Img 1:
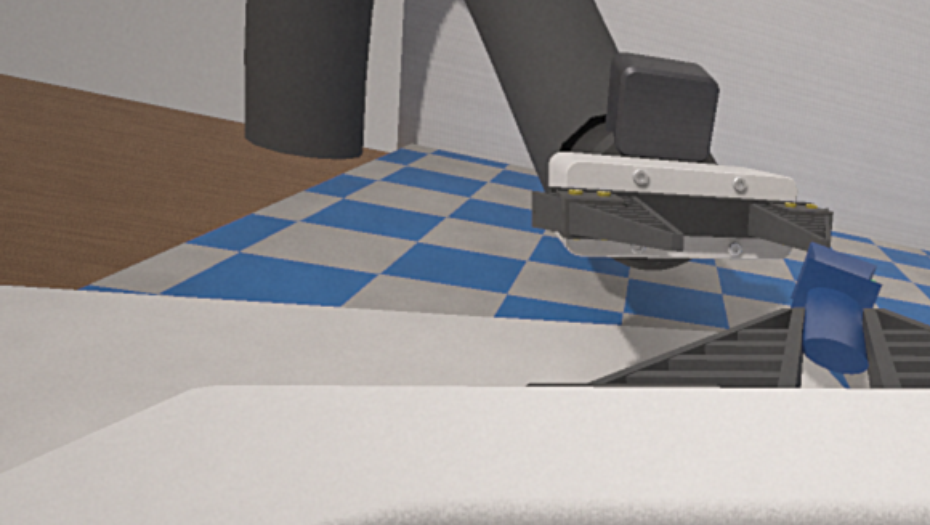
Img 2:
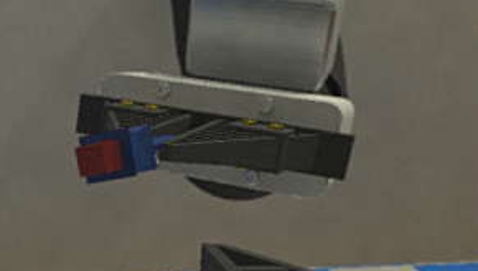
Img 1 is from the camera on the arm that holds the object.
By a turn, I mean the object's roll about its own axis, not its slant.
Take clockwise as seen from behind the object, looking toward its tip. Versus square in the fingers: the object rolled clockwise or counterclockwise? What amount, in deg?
20° clockwise
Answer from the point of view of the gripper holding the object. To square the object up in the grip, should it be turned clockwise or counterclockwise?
counterclockwise
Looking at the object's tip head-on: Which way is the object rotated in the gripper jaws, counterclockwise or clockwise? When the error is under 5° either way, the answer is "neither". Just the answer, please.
counterclockwise
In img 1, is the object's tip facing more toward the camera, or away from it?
away
